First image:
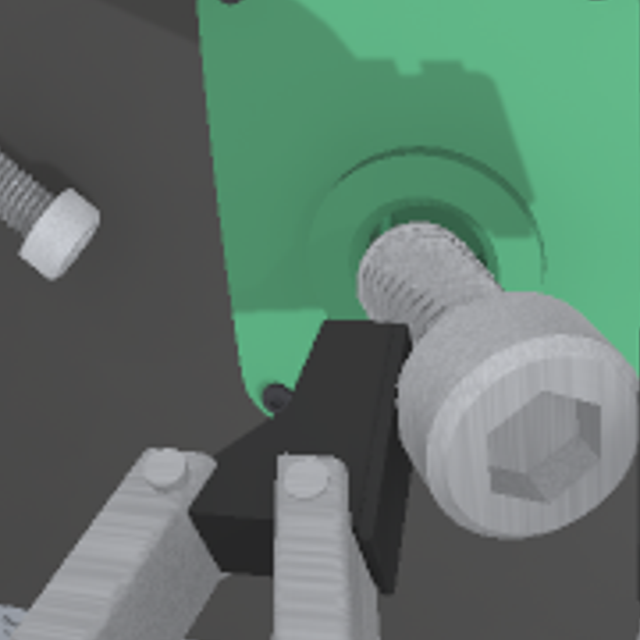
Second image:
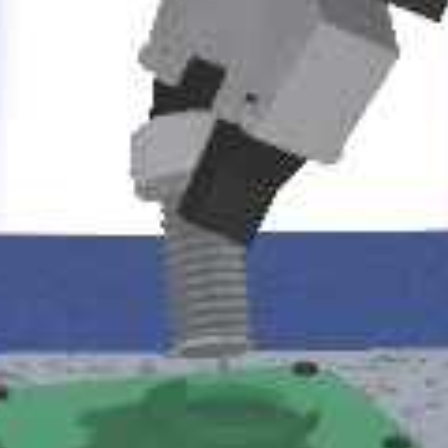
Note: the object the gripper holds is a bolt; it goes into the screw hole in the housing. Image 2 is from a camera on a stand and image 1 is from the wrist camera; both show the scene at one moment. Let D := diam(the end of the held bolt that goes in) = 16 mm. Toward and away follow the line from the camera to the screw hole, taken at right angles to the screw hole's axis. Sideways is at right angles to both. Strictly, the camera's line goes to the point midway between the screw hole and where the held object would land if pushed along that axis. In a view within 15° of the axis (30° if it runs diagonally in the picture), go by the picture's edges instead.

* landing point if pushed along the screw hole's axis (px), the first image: [425, 245]

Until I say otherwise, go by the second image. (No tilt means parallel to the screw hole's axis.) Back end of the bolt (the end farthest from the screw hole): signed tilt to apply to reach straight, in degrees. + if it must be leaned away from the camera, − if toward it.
-28°

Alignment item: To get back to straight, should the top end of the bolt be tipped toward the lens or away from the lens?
The top end should be tipped 28° toward the lens.
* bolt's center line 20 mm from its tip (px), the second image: [203, 248]
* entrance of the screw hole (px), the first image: [423, 268]

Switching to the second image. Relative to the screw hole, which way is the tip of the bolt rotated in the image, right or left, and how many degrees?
Right, 6 degrees

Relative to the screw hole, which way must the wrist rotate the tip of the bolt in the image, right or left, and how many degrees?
Left, 6 degrees
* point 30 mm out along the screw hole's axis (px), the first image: [379, 370]

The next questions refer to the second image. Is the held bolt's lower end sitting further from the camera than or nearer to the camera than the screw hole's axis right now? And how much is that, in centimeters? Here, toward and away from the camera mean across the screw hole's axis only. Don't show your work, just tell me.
0.06 cm nearer

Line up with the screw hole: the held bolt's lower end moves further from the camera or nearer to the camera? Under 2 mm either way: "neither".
neither
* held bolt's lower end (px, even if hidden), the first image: [412, 274]
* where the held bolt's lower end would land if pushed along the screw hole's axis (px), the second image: [212, 400]
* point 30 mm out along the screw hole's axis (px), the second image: [232, 246]
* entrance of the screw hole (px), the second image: [230, 399]
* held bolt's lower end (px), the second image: [213, 350]
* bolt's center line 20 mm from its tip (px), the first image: [463, 343]
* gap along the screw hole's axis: 0.98 cm
